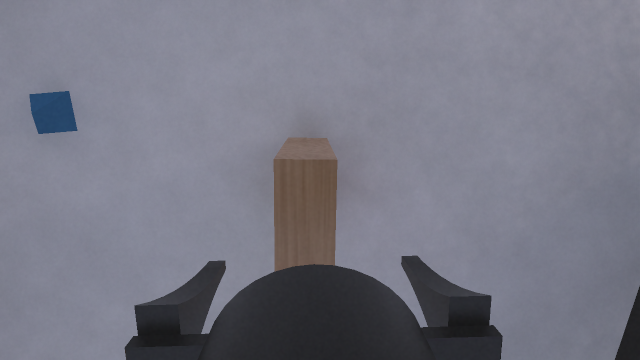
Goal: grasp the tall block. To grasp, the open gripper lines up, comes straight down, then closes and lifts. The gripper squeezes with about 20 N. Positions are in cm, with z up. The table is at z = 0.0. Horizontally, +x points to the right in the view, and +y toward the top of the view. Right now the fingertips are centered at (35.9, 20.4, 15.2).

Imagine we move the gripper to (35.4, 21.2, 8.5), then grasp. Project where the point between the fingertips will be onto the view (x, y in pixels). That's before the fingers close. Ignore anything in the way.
(303, 203)

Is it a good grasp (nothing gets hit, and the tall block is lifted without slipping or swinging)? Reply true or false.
true

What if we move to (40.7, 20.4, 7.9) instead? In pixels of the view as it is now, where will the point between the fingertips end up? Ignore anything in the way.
(391, 212)

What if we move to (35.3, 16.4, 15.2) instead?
(300, 348)

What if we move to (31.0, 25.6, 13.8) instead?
(195, 134)
